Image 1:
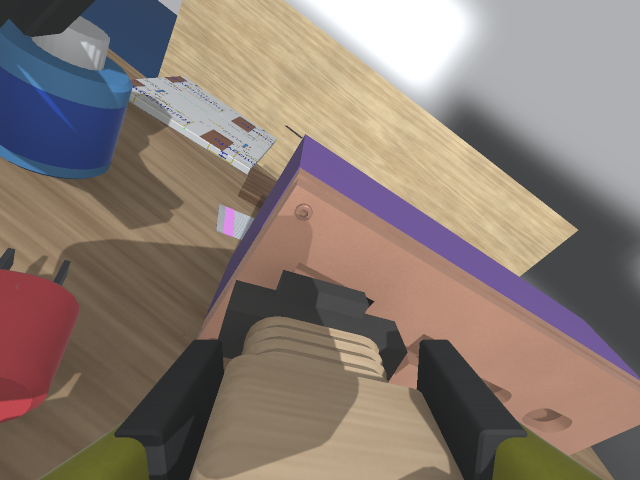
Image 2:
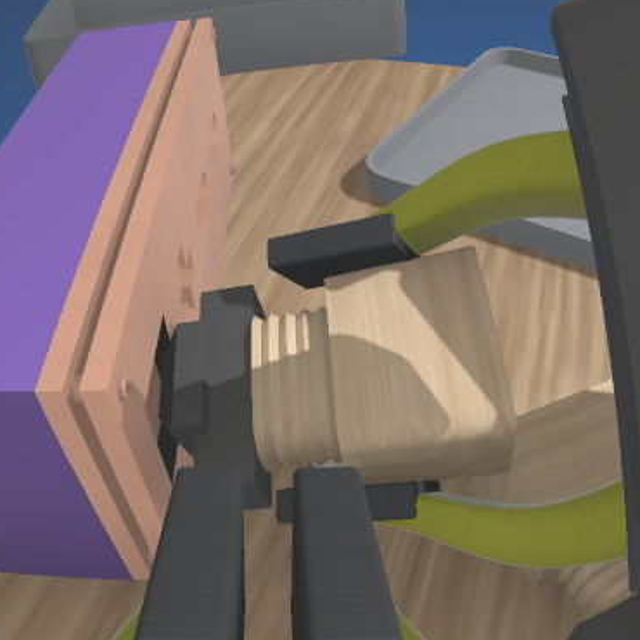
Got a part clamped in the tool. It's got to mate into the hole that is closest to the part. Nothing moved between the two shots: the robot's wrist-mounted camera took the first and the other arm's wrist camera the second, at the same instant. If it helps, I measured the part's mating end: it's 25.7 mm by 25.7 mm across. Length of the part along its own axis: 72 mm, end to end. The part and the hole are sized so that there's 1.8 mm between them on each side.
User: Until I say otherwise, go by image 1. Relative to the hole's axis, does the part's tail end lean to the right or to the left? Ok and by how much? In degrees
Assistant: right, 4°
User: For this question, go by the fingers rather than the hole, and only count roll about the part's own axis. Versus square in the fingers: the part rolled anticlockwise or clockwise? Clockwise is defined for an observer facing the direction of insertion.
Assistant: clockwise
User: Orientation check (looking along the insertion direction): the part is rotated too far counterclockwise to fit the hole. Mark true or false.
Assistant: True
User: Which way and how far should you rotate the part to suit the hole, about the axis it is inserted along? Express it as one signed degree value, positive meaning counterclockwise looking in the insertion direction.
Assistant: -13°
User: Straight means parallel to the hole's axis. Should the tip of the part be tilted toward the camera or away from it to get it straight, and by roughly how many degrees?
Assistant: Toward the camera, 6°
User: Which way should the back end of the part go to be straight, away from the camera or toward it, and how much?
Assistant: Away from the camera, 6 degrees.
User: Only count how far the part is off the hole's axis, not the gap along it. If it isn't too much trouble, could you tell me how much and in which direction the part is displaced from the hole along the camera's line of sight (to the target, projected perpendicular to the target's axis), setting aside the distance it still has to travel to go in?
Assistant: 4.9 mm toward the camera
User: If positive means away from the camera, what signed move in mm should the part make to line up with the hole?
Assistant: +4.9 mm
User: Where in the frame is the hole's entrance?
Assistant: (314, 310)
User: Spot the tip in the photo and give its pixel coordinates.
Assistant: (310, 304)
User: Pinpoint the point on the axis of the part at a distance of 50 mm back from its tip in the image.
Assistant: (320, 471)
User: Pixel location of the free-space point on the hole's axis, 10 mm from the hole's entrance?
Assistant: (313, 333)
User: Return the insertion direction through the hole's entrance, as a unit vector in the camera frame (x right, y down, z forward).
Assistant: [0.00, -0.55, 0.84]
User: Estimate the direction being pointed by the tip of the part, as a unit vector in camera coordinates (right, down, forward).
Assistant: [-0.07, -0.45, 0.89]
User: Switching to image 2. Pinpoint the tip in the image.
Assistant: (171, 403)
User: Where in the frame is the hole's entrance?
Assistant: (167, 400)
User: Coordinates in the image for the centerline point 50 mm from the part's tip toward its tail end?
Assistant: (391, 374)
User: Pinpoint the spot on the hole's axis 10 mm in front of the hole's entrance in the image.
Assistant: (208, 399)
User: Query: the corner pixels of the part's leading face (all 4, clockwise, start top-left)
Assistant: (162, 359), (183, 390), (180, 445), (158, 417)
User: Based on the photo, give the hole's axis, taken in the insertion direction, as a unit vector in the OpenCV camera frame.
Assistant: [-0.99, 0.06, 0.08]
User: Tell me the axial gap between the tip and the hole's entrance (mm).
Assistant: 2.2 mm
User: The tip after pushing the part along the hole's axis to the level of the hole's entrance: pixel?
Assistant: (162, 403)
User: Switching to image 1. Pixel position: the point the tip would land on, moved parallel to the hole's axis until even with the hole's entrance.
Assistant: (310, 299)
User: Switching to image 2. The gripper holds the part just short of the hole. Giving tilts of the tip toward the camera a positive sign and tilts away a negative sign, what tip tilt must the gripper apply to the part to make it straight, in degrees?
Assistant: +5°
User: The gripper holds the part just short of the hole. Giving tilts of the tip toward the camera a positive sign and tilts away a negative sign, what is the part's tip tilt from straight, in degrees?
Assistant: -5°
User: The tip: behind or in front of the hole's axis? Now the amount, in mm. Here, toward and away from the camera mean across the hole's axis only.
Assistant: in front, 5.1 mm
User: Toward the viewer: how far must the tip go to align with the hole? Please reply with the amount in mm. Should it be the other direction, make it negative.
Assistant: -5.1
